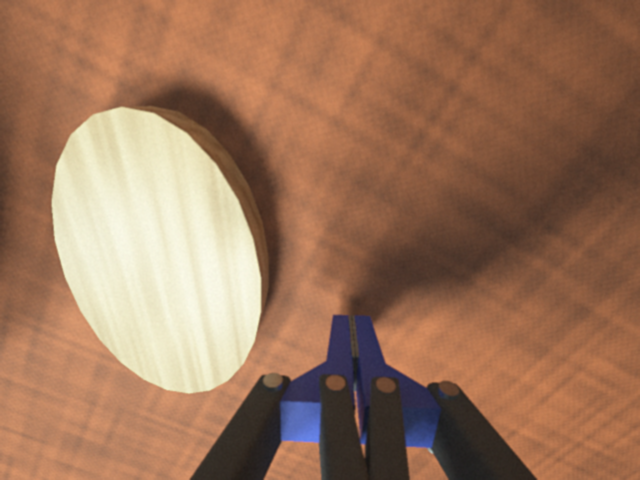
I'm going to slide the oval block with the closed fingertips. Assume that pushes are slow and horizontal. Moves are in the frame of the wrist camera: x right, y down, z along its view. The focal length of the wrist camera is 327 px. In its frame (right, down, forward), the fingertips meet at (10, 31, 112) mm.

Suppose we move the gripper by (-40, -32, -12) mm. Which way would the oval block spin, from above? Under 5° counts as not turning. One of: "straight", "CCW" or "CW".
CCW

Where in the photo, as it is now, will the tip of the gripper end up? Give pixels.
(222, 238)

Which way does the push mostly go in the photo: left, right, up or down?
left

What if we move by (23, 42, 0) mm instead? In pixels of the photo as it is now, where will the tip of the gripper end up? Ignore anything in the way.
(418, 454)

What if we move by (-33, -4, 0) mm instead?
(253, 319)
